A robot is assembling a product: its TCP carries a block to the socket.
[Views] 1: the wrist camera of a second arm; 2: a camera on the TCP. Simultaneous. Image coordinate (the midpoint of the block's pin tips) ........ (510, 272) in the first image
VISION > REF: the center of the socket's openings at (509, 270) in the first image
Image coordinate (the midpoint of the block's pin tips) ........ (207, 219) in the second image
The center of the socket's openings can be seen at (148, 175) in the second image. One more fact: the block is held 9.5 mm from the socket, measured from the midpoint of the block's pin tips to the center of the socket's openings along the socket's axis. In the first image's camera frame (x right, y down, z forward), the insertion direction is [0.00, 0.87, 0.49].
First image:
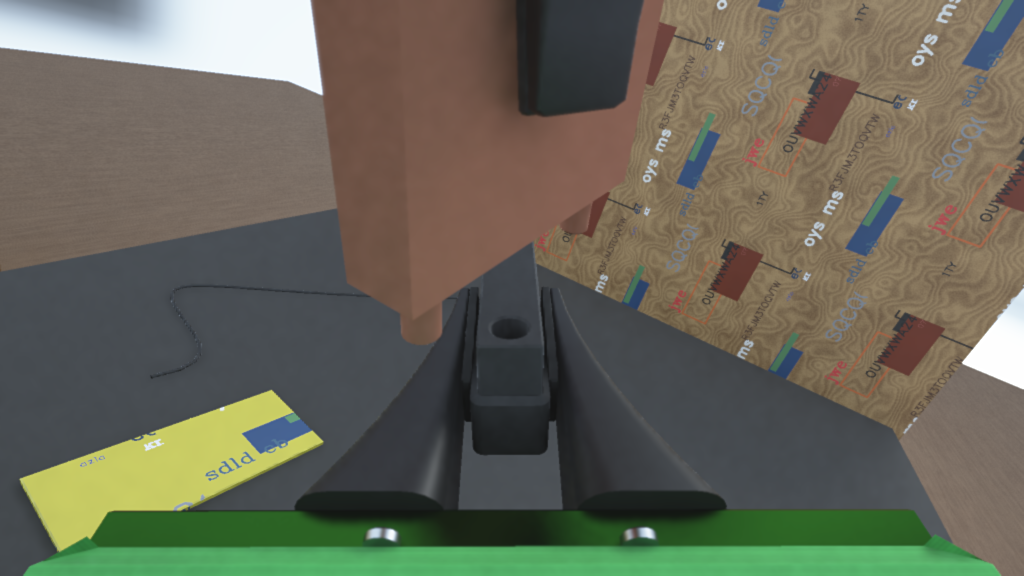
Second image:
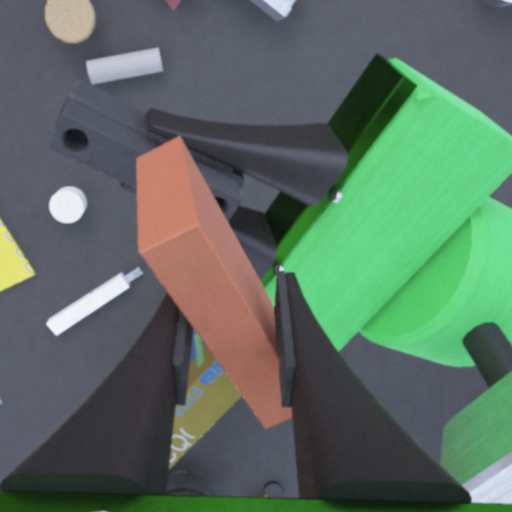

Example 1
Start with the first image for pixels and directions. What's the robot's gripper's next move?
Swing the block's tail end 5° left and 6° farther from the camera, pivoting on its leading end. Roll it 36° counterclockwise, as seen from its tail end. Move the block 19.4 mm farther from the camera. Then push it straight in.

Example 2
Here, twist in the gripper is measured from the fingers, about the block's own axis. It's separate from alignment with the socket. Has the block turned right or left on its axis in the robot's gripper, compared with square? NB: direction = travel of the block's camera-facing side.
right
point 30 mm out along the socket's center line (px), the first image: (509, 130)
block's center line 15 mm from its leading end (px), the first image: (517, 195)
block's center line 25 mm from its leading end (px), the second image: (219, 269)
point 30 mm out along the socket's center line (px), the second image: (137, 231)
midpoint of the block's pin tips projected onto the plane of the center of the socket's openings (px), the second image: (207, 203)
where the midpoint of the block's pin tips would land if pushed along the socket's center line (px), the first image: (510, 318)
